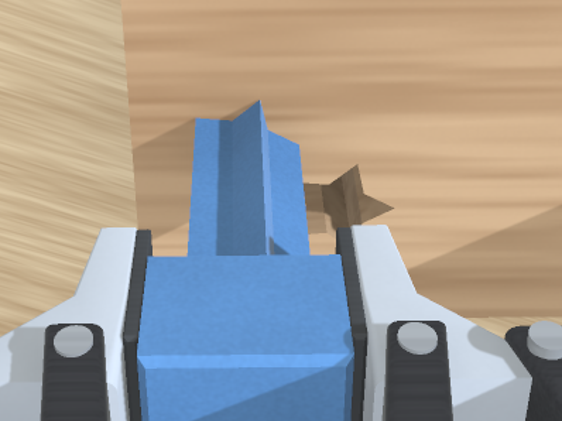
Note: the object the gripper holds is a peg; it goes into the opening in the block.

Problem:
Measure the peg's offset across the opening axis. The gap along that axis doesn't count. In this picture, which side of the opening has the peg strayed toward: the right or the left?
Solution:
It has strayed toward the left.

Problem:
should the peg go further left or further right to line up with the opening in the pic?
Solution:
further right

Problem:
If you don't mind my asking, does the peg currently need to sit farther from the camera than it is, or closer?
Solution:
farther

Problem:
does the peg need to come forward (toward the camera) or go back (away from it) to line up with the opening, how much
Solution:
back, 16 mm
